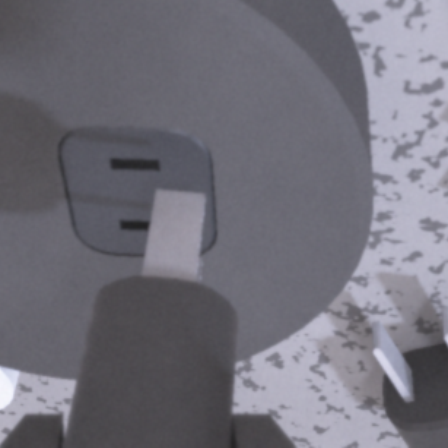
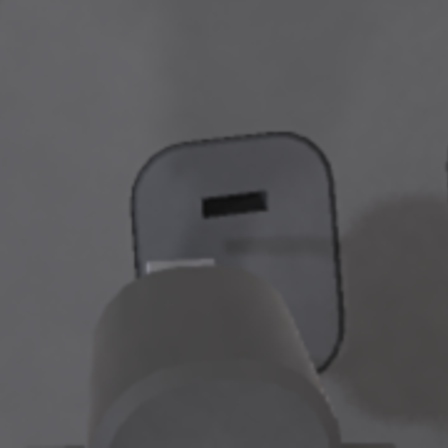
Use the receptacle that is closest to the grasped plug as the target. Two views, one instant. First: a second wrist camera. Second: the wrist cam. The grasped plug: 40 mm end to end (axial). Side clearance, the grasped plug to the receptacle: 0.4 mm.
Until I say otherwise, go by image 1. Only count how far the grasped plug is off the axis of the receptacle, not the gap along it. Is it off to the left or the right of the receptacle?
right
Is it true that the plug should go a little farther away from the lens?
Yes
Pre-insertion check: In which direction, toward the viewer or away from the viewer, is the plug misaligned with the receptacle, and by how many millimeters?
Toward the viewer, 4.5 mm
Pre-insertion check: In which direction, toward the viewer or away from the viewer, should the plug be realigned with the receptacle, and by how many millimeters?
Away from the viewer, 4.5 mm
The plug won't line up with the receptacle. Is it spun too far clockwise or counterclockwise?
It's spun 5° too far clockwise.
